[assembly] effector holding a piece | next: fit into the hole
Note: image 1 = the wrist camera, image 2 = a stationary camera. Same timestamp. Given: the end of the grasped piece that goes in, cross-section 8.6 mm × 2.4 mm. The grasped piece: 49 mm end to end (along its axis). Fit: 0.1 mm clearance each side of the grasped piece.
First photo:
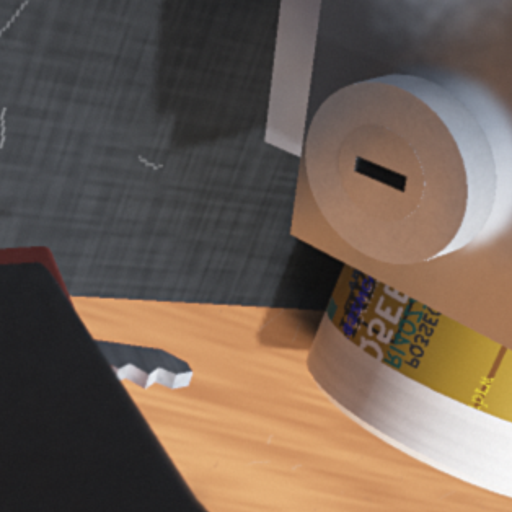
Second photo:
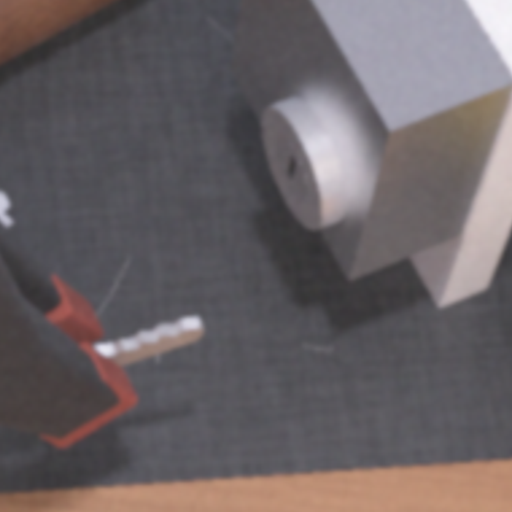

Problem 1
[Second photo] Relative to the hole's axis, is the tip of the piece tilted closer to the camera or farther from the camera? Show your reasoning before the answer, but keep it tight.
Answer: If it were straight, the piece would be seen about 76° from end-on
It's seen about 103° from end-on
Its rear end leans 103 - 76 = 27° farther from the camera, so its tip points closer to the camera
Answer: Closer
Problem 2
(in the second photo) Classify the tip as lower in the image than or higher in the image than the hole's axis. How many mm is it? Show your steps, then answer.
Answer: Tip at (201, 324), hole at (291, 168)
Gap along the axis ≈ 33.0 mm
Pushed straight in, it lands at (345, 265)
Its miss has a component of 110.4 px down in the image
Scale that way ≈ 4.8 px/mm
Offset = 110.4 / 4.8 = 23.0 mm
Answer: 23.0 mm lower
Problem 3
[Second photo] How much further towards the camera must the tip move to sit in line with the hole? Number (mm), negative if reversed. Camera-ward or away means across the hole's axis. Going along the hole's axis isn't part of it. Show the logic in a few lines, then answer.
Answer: The second photo: tip at (201, 324), hole at (291, 168)
The first photo: tip at (187, 373), hole at (380, 173)
Let g be the gap along the axis, d the offset away from the second photo's camera, and s the offset downward in the second photo
s ≈ 23.0 mm
In the second photo it looks 28.5 mm out along the axis: 0.95 g + 0.3 d - 0.01 s = 28.5
In the first photo it looks 19.7 mm across the axis (down is positive): -0.86 d + 0.51 s = 19.7
Solving: g = 33.2 mm, d = -9.3 mm
Answer: -9.3
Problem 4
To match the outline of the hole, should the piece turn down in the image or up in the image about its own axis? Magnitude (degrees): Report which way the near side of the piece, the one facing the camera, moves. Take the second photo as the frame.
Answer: 1 degree down
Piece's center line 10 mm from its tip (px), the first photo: (122, 364)
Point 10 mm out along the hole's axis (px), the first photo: (329, 189)
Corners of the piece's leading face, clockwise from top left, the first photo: (187, 362), (192, 371), (188, 385), (182, 376)
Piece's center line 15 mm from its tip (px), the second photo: (133, 347)
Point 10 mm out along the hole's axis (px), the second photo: (249, 185)
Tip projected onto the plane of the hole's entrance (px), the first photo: (352, 313)
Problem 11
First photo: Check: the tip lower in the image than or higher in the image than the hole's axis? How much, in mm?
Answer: 18.5 mm lower
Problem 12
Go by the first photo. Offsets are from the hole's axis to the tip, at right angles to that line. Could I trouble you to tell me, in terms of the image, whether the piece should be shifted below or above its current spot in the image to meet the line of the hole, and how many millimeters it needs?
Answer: Above, 18.5 mm
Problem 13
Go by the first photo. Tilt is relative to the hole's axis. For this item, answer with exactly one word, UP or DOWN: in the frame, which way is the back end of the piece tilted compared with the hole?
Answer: UP
